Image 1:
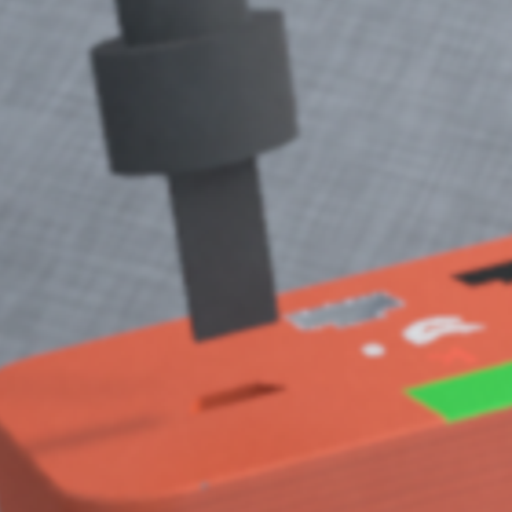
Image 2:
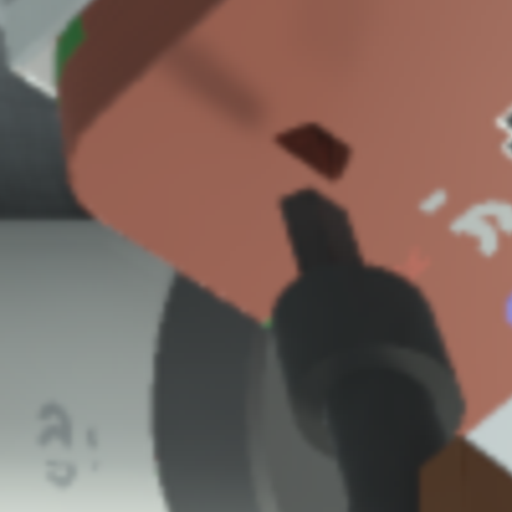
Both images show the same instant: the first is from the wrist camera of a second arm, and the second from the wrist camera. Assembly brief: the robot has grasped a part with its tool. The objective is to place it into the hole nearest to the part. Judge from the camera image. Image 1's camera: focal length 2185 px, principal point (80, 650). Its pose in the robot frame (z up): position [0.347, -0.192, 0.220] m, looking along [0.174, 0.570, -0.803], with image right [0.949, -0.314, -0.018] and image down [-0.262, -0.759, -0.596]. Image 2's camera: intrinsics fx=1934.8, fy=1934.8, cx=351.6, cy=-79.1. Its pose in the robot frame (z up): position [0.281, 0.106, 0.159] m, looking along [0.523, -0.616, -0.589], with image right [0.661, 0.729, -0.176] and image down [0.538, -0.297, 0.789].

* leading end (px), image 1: (231, 329)
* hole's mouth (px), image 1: (233, 395)
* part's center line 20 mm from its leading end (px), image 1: (202, 139)
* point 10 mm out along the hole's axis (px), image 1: (219, 305)
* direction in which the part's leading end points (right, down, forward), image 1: [0.17, 0.90, 0.40]
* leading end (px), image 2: (317, 208)
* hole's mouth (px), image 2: (318, 149)
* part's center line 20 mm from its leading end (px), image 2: (356, 332)
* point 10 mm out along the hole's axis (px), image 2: (336, 205)
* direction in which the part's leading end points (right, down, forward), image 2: [-0.22, -0.53, 0.82]
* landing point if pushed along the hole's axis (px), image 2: (303, 163)
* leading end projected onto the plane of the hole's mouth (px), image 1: (242, 401)
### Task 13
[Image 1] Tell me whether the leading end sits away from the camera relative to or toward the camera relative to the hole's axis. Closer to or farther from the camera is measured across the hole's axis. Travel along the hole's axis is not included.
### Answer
toward
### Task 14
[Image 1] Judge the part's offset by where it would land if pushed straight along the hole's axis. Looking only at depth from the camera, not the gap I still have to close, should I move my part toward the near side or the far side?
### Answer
Toward the far side.
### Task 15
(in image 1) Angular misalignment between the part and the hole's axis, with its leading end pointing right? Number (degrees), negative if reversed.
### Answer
0
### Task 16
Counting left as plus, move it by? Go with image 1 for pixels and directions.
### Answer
0.9 mm
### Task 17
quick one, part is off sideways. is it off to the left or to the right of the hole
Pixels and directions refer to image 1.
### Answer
to the right
